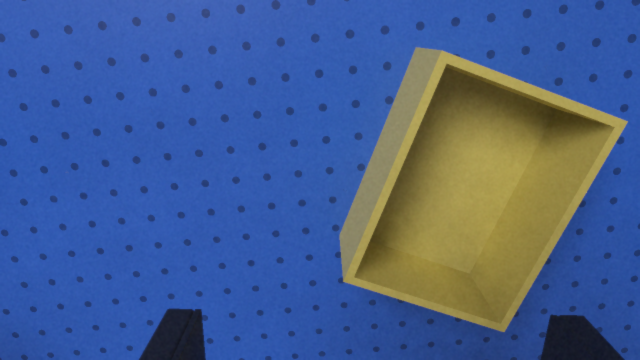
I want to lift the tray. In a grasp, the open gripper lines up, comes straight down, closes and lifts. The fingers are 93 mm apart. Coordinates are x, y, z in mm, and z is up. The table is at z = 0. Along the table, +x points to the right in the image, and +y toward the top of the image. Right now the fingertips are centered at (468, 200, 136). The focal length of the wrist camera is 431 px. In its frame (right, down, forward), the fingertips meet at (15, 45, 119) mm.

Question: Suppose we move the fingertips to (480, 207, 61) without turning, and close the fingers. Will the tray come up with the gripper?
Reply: No
